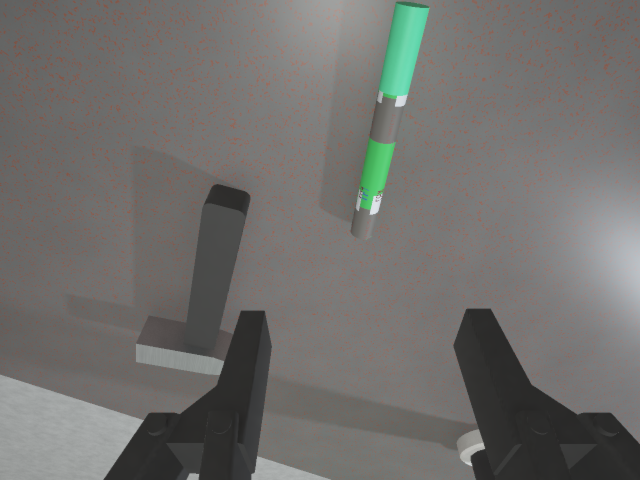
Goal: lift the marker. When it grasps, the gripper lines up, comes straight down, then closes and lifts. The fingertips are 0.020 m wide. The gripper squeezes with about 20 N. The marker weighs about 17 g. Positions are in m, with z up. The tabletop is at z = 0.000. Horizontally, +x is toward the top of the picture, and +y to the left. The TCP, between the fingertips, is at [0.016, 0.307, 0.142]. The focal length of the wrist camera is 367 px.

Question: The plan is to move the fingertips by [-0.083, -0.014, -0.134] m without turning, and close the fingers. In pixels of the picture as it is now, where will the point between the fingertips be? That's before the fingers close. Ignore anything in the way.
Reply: [360, 247]

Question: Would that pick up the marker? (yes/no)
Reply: no

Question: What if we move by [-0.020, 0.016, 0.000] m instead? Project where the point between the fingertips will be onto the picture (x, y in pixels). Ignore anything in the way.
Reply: [313, 363]

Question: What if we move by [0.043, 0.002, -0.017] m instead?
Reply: [361, 184]

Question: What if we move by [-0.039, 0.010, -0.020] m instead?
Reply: [329, 345]

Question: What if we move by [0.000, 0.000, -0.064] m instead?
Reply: [352, 212]
